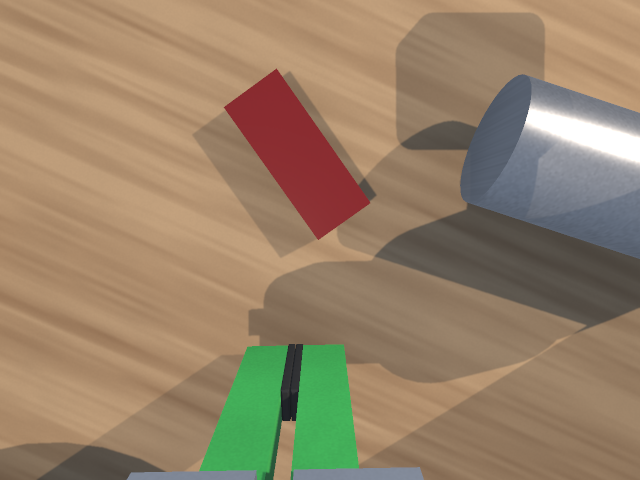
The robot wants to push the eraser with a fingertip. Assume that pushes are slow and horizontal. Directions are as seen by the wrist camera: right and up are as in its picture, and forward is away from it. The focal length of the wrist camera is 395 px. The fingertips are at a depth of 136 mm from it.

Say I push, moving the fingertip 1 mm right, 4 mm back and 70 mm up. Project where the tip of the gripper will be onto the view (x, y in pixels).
(298, 151)

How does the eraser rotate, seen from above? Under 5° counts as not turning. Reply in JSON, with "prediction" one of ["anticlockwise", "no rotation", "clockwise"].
{"prediction": "anticlockwise"}
